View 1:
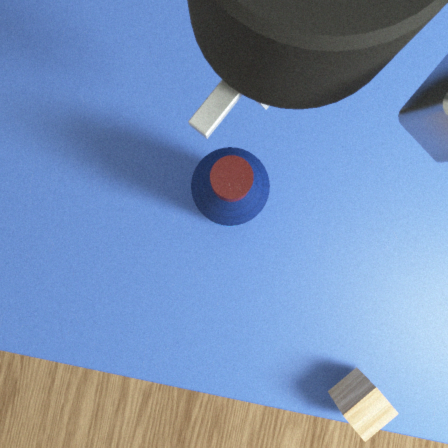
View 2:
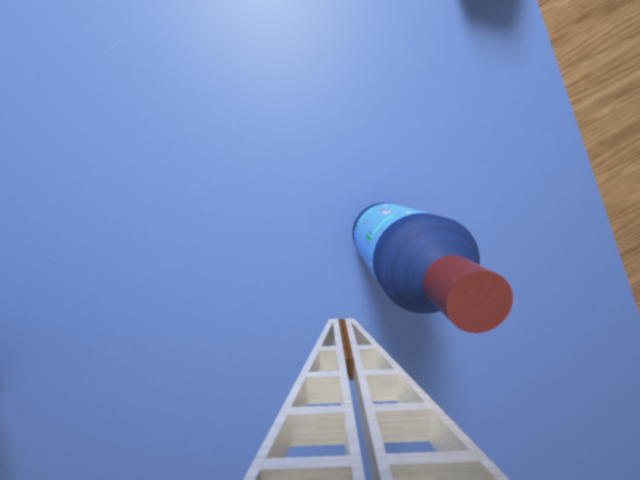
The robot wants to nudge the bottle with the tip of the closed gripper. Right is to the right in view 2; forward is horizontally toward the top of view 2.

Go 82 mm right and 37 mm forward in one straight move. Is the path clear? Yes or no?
No
